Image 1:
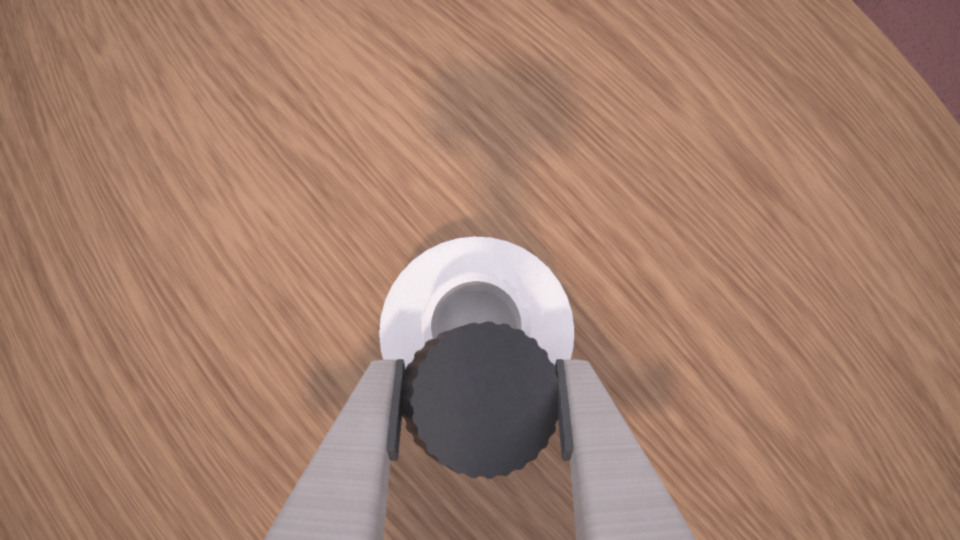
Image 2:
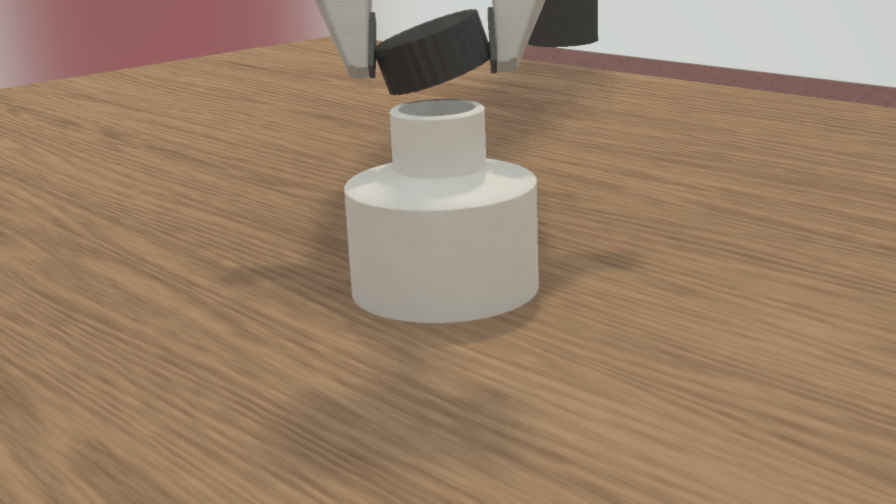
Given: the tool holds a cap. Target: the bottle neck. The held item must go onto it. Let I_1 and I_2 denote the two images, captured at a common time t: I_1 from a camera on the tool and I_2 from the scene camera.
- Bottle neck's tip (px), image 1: (476, 325)
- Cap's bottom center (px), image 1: (470, 397)
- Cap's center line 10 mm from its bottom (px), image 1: (484, 399)
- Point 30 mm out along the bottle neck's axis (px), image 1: (475, 312)
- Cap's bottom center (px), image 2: (441, 73)
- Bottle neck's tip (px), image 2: (436, 108)
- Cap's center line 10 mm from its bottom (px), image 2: (428, 41)
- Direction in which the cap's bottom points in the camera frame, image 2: [0.35, 0.89, 0.31]
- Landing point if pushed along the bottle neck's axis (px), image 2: (441, 96)
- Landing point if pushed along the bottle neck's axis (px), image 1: (470, 396)

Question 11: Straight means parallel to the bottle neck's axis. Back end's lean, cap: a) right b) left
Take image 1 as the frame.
a

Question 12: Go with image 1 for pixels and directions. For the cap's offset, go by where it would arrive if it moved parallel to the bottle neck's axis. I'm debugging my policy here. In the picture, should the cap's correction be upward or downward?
Upward

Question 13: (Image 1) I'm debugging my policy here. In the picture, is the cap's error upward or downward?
Downward

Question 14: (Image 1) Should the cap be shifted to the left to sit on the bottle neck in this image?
No

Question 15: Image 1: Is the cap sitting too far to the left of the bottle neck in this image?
Yes

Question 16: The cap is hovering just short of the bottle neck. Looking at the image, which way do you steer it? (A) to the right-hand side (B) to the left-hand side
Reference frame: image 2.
B

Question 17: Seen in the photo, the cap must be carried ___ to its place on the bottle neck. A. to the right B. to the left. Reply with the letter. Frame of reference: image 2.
B
